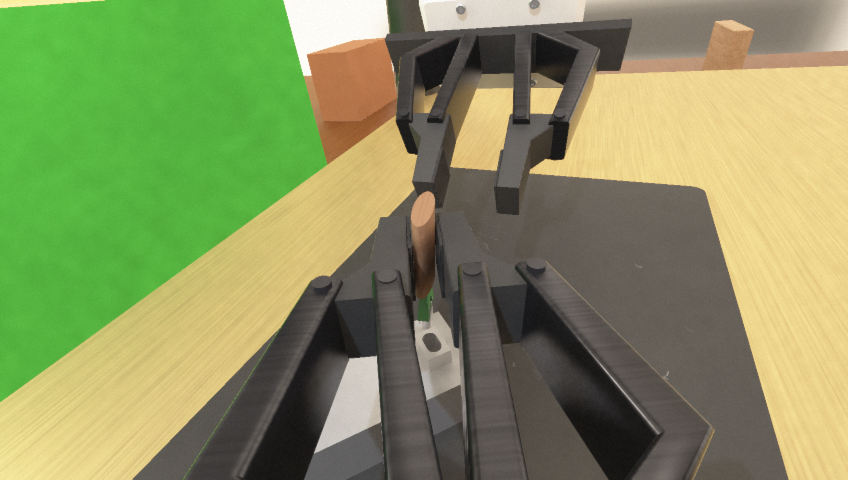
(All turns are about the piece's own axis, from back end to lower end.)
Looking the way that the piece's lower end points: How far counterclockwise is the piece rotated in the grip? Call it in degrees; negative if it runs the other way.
-13.2
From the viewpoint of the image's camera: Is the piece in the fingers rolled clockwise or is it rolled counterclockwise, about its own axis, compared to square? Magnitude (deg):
Clockwise, 13.2°
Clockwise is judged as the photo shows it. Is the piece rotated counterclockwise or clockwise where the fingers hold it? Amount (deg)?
Clockwise, 13.2°
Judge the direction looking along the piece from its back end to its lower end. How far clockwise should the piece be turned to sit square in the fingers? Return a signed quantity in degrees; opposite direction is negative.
-13.2
